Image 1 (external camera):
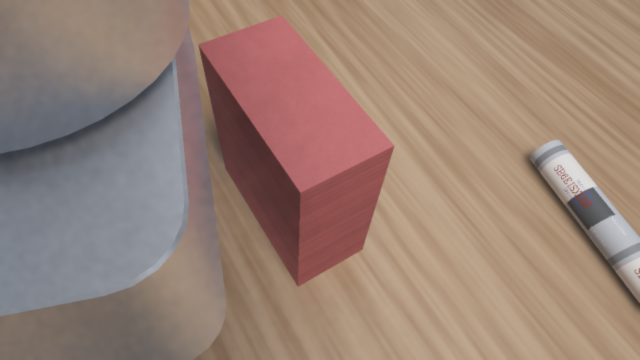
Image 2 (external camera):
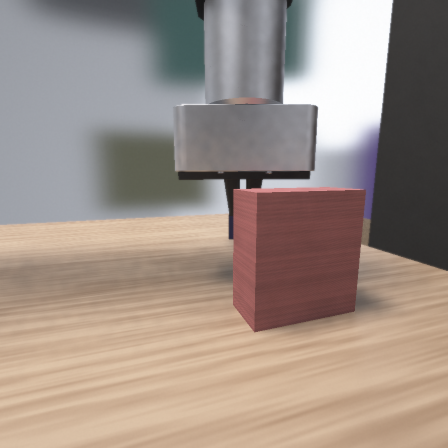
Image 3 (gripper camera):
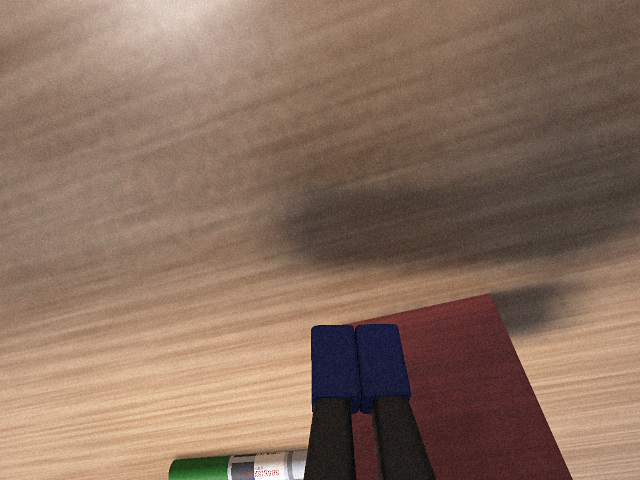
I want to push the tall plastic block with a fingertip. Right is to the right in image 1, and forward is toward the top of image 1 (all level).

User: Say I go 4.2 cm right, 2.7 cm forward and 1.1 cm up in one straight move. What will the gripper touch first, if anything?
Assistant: The tall plastic block
